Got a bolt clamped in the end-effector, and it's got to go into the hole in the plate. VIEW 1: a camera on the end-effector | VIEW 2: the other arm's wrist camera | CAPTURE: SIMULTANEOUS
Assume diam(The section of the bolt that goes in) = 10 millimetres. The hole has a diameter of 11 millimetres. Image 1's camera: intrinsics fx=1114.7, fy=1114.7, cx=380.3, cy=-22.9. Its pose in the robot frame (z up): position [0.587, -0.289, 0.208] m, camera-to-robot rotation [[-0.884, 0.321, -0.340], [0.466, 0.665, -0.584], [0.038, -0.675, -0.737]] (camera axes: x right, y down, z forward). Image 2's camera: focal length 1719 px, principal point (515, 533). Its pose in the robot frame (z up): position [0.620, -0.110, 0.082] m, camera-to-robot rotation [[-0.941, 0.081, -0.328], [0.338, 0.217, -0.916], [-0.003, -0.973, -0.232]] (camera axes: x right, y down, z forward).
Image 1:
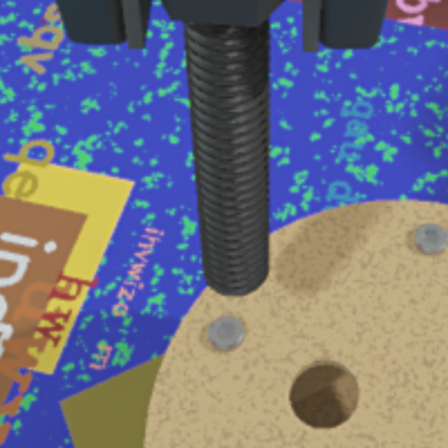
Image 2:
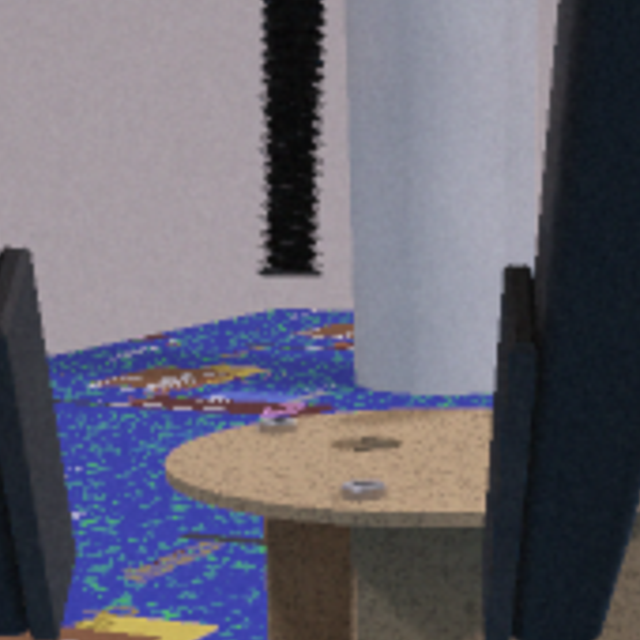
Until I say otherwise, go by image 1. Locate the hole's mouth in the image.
(324, 393)

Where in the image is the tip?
(236, 268)

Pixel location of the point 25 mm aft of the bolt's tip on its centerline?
(232, 163)

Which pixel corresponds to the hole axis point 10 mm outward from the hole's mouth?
(324, 366)

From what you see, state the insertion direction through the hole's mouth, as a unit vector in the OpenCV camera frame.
[-0.04, 0.67, 0.74]

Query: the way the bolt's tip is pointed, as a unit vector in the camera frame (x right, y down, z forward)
[-0.07, 0.72, 0.69]

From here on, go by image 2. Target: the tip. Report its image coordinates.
(290, 276)

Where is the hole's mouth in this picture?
(366, 444)

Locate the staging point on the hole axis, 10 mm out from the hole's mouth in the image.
(364, 376)

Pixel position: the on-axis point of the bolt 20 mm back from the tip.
(292, 139)

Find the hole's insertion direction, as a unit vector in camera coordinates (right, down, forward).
[0.00, 0.97, 0.23]

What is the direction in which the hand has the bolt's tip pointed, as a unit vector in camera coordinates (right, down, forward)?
[-0.04, 0.98, 0.17]

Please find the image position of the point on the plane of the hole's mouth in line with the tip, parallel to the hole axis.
(295, 432)

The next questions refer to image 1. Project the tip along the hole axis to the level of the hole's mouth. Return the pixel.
(244, 339)

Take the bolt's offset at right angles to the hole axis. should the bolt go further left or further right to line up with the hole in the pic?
further right

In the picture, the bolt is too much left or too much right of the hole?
Too much left

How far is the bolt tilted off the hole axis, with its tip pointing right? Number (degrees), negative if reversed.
-2

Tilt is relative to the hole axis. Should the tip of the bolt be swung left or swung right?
It should be swung right.

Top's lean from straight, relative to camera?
4° away from the camera.

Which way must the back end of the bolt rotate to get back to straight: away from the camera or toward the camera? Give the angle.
Toward the camera, 4°

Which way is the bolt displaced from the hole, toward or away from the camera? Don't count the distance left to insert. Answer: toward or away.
away

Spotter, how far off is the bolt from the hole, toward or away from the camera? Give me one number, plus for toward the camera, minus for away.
-10.0 mm

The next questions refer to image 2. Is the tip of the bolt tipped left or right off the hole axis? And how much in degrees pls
3° left

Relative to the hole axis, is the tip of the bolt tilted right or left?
Left
